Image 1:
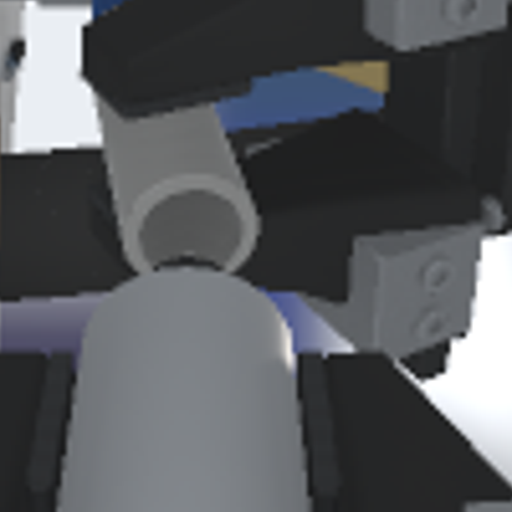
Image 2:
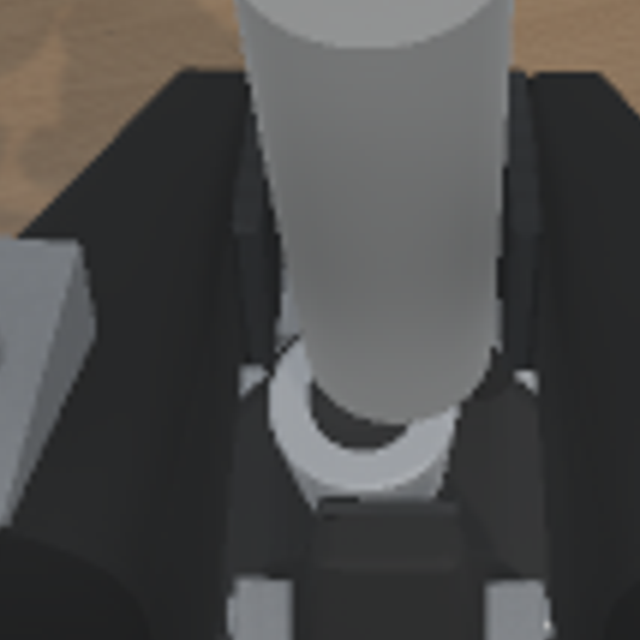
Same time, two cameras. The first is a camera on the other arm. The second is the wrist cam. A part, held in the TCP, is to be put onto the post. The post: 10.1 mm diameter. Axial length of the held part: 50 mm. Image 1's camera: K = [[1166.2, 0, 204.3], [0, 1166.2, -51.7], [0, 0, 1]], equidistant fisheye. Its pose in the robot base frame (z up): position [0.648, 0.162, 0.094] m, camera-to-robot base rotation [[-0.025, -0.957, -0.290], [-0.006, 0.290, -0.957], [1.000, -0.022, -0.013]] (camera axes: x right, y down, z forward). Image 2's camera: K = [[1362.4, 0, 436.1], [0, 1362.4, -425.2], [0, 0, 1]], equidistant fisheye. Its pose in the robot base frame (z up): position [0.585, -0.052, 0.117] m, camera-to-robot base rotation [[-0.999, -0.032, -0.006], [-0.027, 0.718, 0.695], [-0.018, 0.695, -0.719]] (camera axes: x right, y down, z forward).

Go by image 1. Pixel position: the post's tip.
(189, 267)
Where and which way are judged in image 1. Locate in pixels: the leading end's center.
(191, 234)
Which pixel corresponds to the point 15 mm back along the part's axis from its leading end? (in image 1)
(170, 166)
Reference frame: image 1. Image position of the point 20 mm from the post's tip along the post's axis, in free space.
(191, 170)
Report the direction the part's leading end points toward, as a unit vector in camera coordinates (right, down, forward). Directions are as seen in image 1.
[0.17, 0.32, -0.93]
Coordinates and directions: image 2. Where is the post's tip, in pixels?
(359, 371)
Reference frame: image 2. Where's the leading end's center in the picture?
(398, 341)
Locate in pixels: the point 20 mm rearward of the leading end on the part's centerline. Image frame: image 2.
(389, 223)
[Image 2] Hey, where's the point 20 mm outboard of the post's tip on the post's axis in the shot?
(353, 312)
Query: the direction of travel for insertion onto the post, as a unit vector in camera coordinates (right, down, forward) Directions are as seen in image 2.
[-0.03, 0.72, 0.69]
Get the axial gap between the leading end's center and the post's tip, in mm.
11.5
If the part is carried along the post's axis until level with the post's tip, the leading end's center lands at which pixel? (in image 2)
(398, 372)
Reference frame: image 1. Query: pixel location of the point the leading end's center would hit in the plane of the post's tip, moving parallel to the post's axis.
(190, 295)
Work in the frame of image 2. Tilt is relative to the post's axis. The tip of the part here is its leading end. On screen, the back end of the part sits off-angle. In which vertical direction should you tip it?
Down
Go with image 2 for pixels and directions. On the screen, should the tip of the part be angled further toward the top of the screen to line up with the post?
Yes
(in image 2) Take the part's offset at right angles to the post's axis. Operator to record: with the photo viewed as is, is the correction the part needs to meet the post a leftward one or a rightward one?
Leftward
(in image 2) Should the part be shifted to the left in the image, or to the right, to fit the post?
It should be shifted to the left.
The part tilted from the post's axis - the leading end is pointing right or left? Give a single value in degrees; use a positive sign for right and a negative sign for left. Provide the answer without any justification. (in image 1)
9.7
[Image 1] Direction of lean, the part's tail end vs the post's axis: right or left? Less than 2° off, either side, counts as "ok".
left
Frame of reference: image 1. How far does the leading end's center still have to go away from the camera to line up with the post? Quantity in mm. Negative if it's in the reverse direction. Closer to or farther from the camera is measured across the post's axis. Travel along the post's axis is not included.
-3.3
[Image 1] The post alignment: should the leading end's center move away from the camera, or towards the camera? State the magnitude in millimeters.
3.3 mm towards
